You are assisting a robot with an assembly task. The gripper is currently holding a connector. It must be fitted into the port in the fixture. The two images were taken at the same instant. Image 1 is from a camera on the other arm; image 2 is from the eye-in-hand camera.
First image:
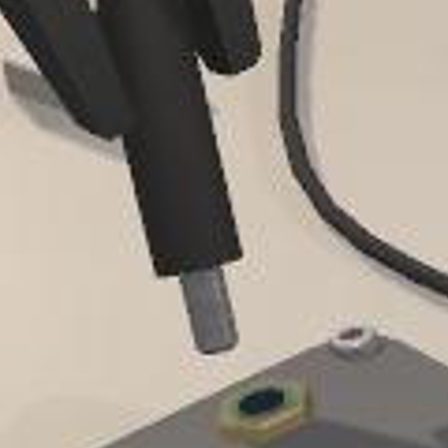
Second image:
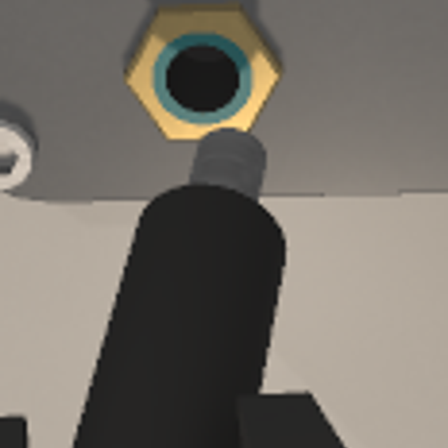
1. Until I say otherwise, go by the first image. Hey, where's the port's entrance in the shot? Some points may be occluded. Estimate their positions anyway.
(261,401)

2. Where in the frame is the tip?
(219,350)

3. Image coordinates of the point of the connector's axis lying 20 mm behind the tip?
(182,196)

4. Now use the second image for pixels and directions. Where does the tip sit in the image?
(233,148)

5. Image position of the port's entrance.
(202,79)

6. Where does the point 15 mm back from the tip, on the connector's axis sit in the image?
(201,279)

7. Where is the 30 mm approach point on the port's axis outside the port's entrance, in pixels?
(186,256)

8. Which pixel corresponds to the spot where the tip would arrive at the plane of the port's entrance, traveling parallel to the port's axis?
(235,108)

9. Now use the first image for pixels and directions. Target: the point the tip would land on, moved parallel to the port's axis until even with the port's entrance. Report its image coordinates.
(234,402)

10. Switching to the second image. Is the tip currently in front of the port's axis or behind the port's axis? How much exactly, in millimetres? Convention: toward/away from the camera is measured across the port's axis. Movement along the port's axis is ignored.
Behind, 2.4 mm

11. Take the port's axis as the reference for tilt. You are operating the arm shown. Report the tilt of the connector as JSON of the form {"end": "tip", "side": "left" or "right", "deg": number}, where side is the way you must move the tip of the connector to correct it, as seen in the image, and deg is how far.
{"end": "tip", "side": "left", "deg": 7}

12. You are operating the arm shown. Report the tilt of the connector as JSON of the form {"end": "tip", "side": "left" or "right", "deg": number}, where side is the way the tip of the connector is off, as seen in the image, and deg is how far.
{"end": "tip", "side": "right", "deg": 7}

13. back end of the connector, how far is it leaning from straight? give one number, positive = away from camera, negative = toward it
+14°

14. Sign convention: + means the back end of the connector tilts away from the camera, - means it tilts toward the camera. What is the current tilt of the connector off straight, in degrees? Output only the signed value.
+14

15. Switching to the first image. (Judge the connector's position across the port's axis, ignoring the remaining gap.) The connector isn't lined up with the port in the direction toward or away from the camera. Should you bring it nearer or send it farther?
Nearer

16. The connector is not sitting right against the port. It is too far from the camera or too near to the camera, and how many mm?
Too far from the camera, by 1.7 mm.
